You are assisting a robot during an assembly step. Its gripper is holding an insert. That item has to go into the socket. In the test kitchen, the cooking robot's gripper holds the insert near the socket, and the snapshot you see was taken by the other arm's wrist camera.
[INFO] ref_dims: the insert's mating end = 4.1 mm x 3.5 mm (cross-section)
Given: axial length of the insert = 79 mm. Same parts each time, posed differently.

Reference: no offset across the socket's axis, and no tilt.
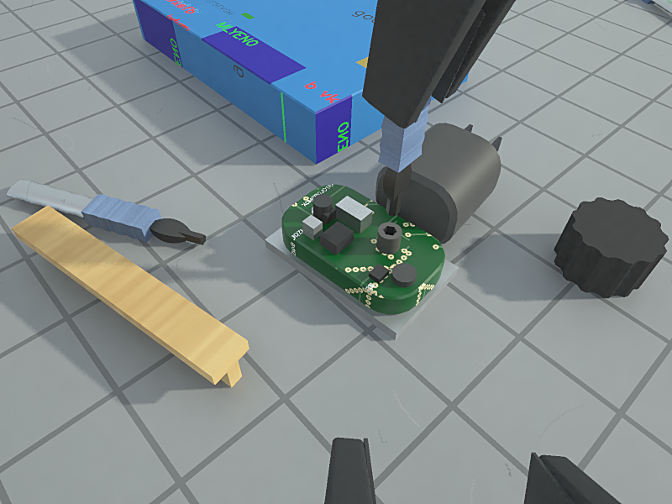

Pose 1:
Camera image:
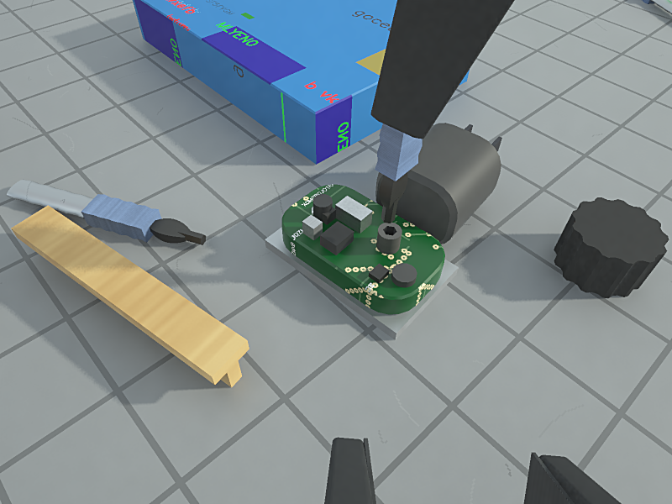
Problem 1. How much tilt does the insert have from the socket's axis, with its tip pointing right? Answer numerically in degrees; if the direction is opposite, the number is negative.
-2
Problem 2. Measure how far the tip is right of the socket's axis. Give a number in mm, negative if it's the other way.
-1.1
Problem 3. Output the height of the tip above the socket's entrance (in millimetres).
6.6 mm

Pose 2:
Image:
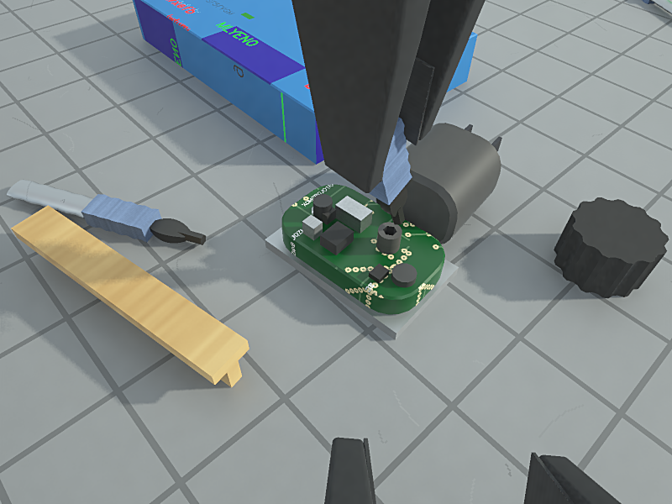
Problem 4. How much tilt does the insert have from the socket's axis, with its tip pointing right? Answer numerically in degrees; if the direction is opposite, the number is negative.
10
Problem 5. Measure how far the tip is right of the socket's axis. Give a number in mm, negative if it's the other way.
2.1
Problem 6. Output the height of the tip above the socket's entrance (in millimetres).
2.5 mm
